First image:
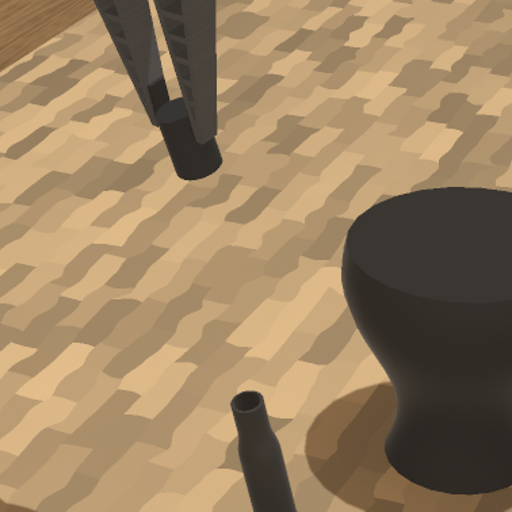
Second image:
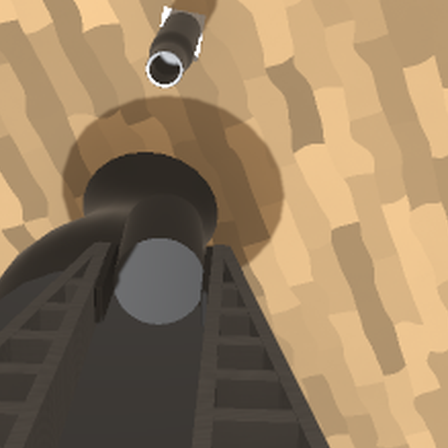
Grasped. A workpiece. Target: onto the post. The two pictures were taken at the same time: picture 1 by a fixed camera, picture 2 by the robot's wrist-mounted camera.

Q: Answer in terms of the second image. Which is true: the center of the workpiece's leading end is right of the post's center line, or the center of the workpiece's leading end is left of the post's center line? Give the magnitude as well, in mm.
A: right, 12.4 mm
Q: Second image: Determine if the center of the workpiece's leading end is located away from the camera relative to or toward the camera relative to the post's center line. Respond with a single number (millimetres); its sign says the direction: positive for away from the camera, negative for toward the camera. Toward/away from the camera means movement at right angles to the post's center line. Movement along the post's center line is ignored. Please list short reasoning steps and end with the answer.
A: The second image: leading end at [163, 230], post at [164, 69]
The first image: leading end at [199, 166], post at [246, 401]
Let g be the gap along the axis, d the offset away from the second image's camera, and s the offset to the right in the second image
s ≈ 12.4 mm
In the second image it looks 29.8 mm out along the axis: 0.26 g + 0.96 d - 0.09 s = 29.8
In the first image it looks 77.3 mm out along the axis: 0.77 g + 0.19 d + 0.61 s = 77.3
Solving: g = 88.5 mm, d = 8.2 mm
=> +8.2
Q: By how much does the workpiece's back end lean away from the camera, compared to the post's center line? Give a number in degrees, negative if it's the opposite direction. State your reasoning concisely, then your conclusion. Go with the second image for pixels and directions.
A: Leading end at [163, 230]
20 mm back along its center line: [159, 274]
If it were straight, that would be at [151, 280]
The difference has a component of 7.9 px toward the camera
At about 5.17 px/mm, that's 7.9 / 5.17 = 1.5 mm
Its back end leans asin(1.5 / 20) = 4° that way, so its leading end points away from the camera
=> -4
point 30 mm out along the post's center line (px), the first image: [229, 334]
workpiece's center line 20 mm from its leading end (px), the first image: [181, 116]
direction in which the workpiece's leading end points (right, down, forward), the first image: [0.29, 0.82, 0.49]
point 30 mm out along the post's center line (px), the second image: [152, 95]
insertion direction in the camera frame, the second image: [0.03, -0.21, 0.98]
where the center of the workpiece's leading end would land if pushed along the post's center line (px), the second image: [194, 105]
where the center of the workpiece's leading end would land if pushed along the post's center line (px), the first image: [251, 373]
